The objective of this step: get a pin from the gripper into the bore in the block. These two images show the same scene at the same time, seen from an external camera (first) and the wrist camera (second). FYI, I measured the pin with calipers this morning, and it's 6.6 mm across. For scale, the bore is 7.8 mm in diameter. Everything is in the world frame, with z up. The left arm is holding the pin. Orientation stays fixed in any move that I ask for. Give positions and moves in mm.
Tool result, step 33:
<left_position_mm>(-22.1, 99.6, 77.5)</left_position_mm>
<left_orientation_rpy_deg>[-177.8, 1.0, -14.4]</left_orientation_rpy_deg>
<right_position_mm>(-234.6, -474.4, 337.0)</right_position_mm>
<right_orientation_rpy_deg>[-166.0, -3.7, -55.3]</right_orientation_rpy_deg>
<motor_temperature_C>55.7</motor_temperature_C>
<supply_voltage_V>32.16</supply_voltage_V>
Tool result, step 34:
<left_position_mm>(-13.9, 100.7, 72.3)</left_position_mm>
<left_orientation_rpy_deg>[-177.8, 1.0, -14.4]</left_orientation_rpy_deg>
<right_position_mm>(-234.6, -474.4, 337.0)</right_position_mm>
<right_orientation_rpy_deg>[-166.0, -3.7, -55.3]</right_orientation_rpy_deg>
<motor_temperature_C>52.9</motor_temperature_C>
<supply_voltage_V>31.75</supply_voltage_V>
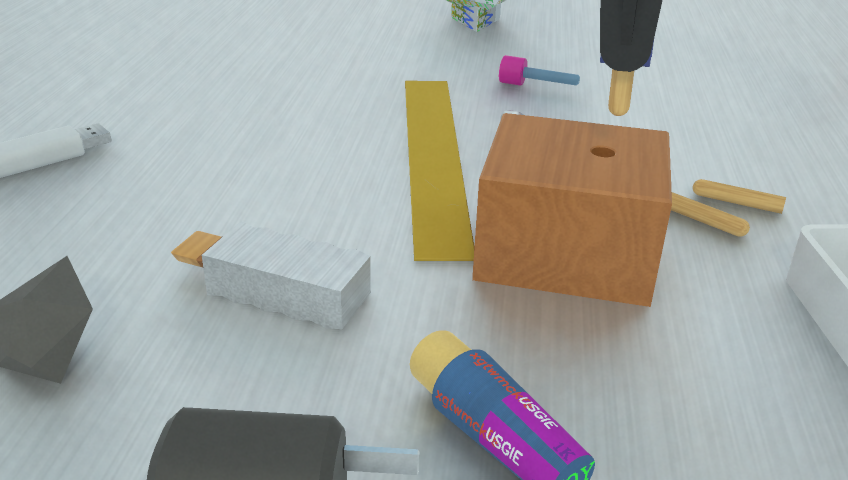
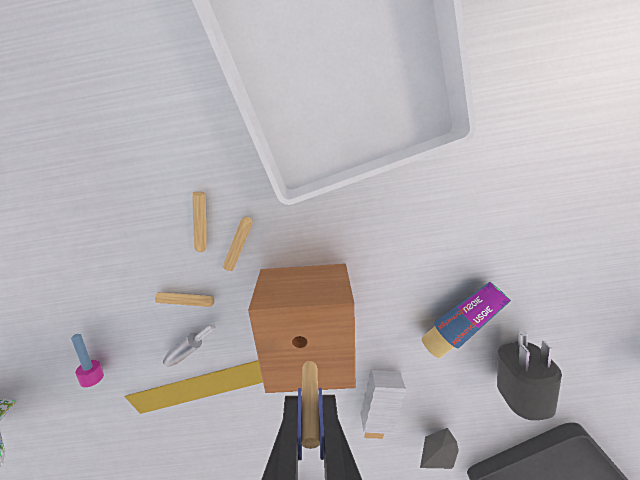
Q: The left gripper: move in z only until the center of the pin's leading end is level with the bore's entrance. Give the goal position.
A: (-13.9, 100.7, 56.9)
